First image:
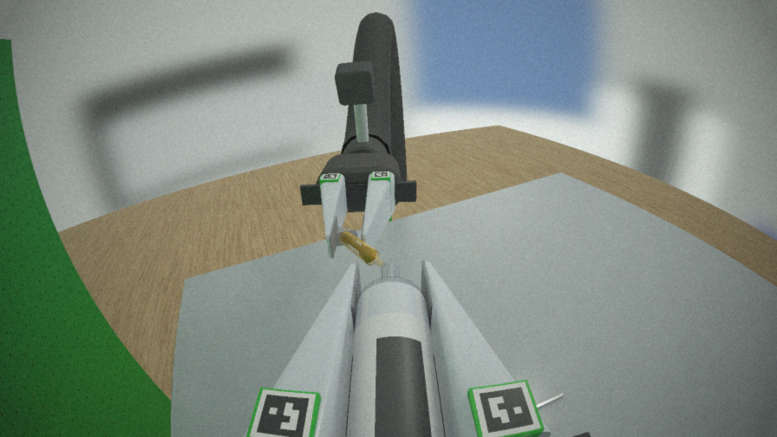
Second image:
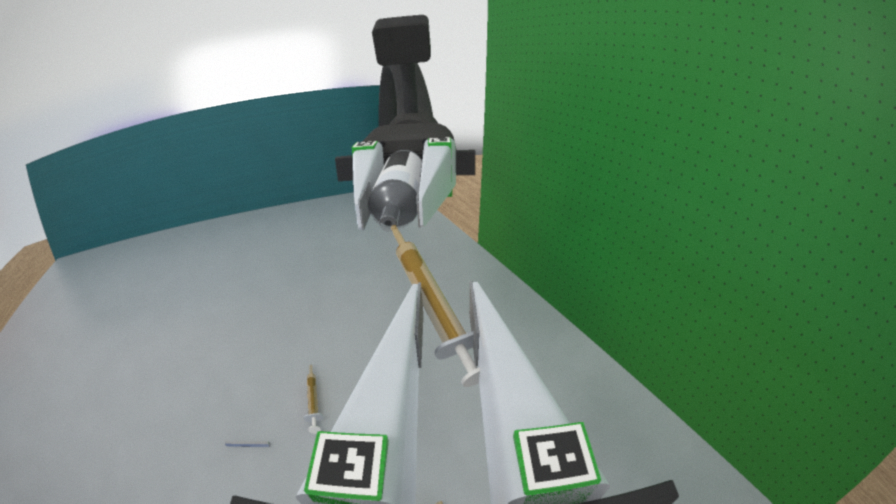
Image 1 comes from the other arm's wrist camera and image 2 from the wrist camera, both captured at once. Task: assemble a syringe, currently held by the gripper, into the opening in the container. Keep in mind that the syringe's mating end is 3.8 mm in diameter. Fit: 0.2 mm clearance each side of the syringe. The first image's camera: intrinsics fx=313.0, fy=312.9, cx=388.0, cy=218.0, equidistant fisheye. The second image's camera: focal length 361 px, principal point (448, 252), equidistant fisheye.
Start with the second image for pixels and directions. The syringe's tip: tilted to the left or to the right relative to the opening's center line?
Left

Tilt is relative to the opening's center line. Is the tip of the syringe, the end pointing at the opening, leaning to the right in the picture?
No

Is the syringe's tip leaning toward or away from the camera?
It's leaning toward the camera.

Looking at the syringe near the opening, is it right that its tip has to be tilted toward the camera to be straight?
No

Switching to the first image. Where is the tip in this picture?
(383, 266)

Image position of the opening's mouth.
(390, 270)

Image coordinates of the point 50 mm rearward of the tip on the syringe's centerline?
(355, 245)

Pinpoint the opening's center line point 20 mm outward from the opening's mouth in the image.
(389, 249)

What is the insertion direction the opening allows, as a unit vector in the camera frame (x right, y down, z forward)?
[0.01, 0.45, -0.89]

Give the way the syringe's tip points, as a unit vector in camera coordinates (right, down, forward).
[0.40, 0.15, -0.90]

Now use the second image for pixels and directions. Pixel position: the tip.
(393, 227)

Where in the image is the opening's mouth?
(388, 223)

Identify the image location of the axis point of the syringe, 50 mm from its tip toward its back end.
(432, 299)

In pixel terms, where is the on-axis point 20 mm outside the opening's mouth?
(383, 241)

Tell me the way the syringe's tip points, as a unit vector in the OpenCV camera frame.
[-0.43, -0.65, 0.63]

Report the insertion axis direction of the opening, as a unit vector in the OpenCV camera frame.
[-0.03, -0.49, 0.87]

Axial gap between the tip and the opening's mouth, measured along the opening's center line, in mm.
4.3 mm

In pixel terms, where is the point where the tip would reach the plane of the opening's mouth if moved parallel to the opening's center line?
(394, 223)

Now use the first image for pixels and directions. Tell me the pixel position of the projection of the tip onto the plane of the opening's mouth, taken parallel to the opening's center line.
(383, 270)

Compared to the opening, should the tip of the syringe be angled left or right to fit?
Left.

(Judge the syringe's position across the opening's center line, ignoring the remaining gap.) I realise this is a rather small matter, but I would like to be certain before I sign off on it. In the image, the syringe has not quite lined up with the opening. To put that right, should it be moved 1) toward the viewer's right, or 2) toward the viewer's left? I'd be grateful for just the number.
1

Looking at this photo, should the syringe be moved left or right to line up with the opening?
It should be moved right.
